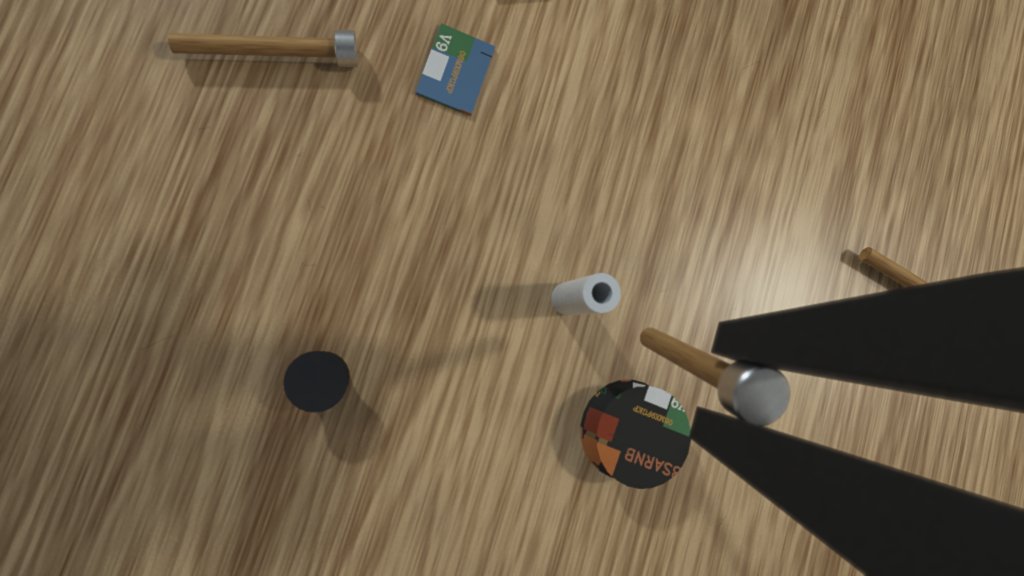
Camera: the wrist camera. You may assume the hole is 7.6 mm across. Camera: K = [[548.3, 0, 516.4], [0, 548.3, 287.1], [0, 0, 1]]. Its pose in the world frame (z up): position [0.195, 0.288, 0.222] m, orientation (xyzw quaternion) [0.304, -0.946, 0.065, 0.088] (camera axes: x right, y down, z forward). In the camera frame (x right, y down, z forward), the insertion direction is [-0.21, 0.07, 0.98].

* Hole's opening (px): (602, 292)
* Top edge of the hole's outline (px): (601, 282)
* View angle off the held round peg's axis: 24°
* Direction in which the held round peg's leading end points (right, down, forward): [-0.14, -0.11, 0.98]
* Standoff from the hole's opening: 10.9 mm
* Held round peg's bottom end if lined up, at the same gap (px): (613, 290)
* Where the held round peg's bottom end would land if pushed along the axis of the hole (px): (636, 336)
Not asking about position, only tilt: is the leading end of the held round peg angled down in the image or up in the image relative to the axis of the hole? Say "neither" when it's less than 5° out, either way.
Up
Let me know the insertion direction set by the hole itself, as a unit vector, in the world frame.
[0.00, 0.00, -1.00]
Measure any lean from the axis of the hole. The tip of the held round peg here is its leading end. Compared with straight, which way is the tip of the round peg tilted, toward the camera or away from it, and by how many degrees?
Away from the camera, 4°
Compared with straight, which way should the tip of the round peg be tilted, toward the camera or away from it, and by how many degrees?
Toward the camera, 4°
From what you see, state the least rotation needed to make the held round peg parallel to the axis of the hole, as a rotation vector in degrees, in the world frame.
[11, 3, 0]
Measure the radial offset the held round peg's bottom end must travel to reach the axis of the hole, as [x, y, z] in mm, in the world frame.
[19.0, -5.4, 0.0]
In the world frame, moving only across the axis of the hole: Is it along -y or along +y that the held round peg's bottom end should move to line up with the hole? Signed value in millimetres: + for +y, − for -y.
-5.4
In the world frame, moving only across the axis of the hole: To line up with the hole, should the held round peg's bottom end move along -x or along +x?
+x
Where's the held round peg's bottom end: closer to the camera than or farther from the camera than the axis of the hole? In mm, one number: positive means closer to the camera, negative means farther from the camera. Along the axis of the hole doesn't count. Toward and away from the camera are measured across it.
-11.6
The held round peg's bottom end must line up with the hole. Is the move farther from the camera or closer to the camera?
Closer
